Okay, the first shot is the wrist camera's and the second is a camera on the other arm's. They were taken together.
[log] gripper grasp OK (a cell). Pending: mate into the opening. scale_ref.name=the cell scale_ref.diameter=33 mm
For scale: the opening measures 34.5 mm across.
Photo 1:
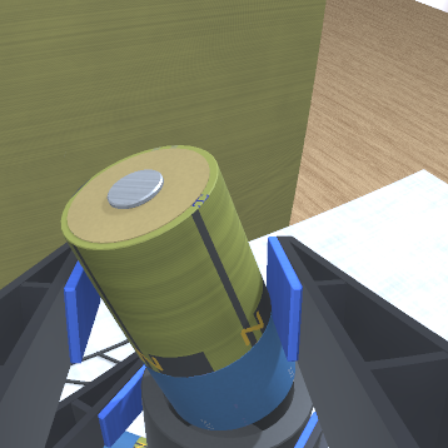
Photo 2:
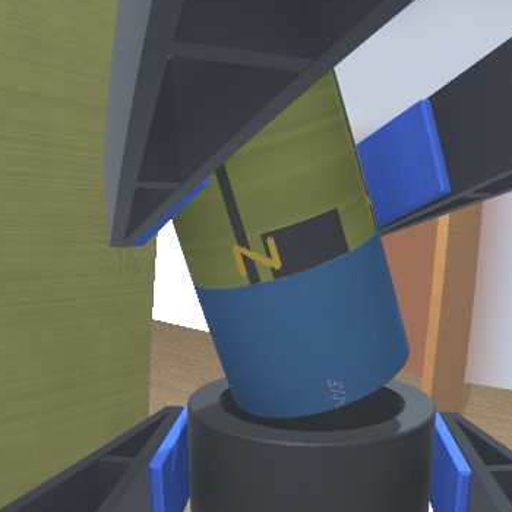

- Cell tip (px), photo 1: (231, 377)
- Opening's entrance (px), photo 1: (228, 384)
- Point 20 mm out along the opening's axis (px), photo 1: (231, 335)
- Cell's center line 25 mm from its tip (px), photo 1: (198, 315)
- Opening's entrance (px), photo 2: (311, 399)
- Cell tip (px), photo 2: (321, 370)
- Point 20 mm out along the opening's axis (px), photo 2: (314, 293)
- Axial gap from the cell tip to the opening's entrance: 6.1 mm
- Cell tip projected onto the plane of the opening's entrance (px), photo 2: (320, 402)
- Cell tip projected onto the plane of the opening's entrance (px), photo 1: (230, 390)

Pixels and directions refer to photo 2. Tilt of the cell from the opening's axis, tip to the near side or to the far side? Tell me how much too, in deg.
Far side, 10 degrees

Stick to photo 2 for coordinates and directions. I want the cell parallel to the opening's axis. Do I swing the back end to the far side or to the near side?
Far side

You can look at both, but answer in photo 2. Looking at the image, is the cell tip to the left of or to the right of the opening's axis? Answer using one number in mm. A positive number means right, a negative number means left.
1.6

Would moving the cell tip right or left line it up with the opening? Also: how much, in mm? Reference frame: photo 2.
Left, 1.6 mm

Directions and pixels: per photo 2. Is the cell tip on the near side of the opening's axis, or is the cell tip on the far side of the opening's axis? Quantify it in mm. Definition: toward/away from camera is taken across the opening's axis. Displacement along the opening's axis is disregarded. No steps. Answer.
Near side, 1.6 mm

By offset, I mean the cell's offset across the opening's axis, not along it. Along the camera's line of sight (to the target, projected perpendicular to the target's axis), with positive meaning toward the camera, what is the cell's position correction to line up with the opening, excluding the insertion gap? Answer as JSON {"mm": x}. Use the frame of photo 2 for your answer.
{"mm": -1.6}

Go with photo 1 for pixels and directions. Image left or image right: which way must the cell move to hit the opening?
Image left

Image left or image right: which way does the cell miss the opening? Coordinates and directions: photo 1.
Image right

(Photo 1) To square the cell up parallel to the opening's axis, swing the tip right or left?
Left
